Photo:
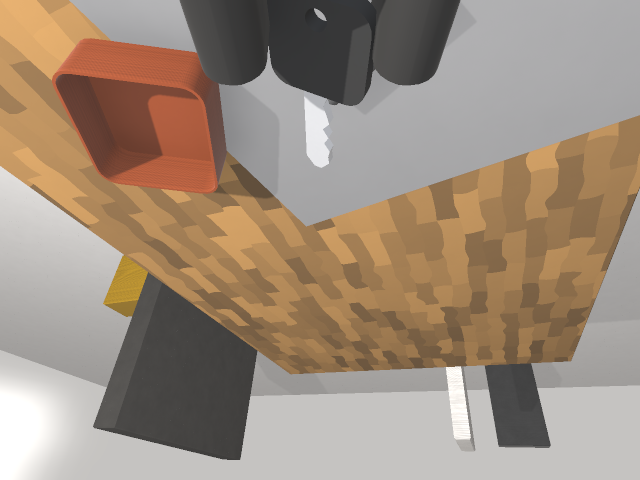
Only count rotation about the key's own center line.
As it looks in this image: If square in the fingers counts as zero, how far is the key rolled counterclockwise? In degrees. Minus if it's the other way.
-26
